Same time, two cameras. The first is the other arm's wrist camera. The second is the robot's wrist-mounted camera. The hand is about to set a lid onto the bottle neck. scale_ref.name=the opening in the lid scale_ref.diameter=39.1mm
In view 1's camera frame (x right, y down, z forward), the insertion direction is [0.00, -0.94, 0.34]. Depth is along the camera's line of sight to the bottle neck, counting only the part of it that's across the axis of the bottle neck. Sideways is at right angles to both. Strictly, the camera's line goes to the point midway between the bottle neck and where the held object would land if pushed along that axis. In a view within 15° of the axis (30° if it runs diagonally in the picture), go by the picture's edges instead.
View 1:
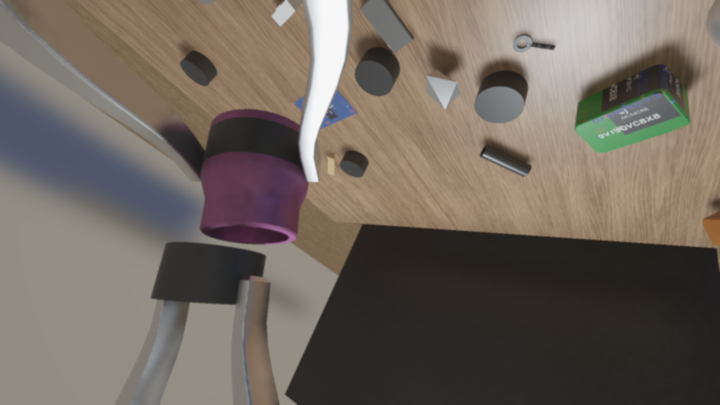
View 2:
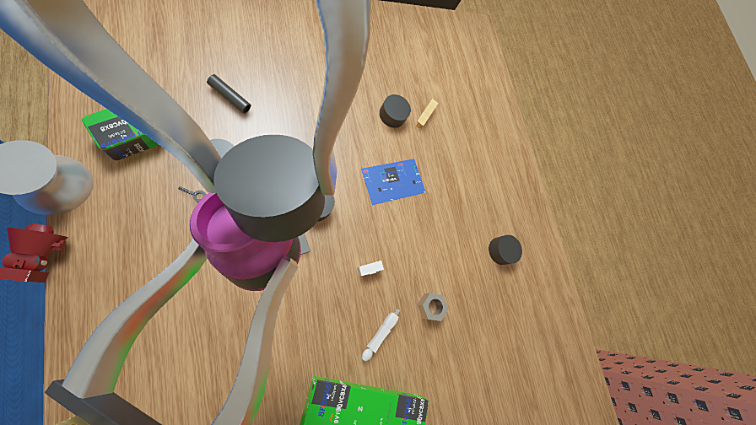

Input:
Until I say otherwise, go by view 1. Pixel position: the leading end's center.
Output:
x=219, y=250
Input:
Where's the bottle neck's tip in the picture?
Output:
x=250, y=235
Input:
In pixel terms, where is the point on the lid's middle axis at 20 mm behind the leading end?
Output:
x=208, y=296
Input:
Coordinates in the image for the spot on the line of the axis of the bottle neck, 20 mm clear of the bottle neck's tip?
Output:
x=244, y=285
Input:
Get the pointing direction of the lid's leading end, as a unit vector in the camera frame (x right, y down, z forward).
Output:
[0.07, -0.95, 0.31]
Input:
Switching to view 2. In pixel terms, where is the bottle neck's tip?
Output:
x=231, y=213
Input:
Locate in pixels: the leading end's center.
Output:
x=279, y=201
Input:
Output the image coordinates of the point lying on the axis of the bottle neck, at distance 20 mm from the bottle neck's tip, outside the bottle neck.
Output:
x=212, y=188
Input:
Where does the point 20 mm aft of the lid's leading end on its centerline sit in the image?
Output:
x=270, y=175
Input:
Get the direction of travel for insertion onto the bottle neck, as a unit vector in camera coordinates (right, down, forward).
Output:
[0.00, 0.52, 0.85]
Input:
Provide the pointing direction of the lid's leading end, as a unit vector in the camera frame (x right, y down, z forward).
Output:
[-0.08, 0.51, 0.85]
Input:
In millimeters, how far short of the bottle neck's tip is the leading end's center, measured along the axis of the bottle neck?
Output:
3.8 mm
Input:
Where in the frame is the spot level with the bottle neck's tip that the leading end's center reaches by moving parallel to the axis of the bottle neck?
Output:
x=281, y=206
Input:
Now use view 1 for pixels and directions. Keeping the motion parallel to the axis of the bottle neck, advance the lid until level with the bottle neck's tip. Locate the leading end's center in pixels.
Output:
x=220, y=242
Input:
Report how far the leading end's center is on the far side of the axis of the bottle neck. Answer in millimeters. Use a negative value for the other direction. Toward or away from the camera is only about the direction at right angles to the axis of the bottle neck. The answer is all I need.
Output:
+19.7
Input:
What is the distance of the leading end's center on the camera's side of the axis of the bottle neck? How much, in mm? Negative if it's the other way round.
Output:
-19.7
